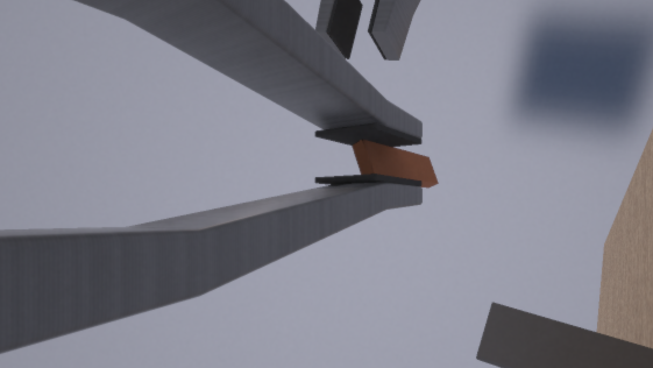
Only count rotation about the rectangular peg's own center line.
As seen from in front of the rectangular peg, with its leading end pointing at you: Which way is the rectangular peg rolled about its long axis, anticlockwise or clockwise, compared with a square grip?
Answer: clockwise

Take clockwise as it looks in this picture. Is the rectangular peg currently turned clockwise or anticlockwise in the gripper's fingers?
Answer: anticlockwise

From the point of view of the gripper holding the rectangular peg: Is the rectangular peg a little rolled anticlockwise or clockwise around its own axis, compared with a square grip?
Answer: anticlockwise

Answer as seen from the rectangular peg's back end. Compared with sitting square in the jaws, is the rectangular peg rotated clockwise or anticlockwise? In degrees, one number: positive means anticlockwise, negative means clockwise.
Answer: 21
